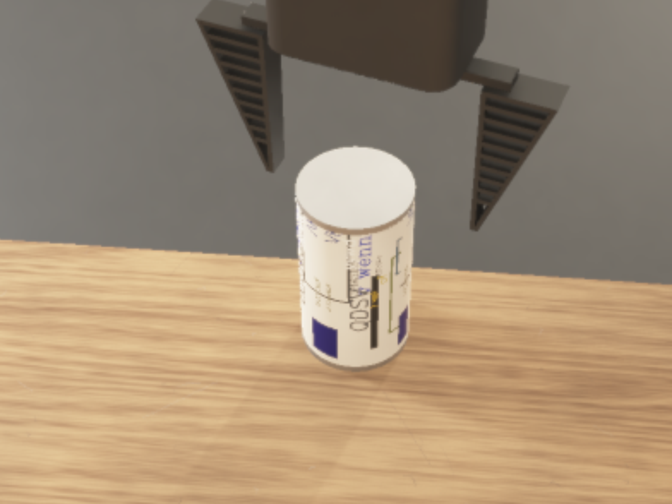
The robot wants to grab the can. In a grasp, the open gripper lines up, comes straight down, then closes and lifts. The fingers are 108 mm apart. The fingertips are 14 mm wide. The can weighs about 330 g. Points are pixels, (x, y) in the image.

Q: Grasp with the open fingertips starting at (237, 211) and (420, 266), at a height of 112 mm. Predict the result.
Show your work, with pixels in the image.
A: Way in: clear.
The fingers overlap it by 10 mm from their tips.
They meet a corner or a slope.
That's too steep for friction to hold.
Answer: It slips out as the fingers close.
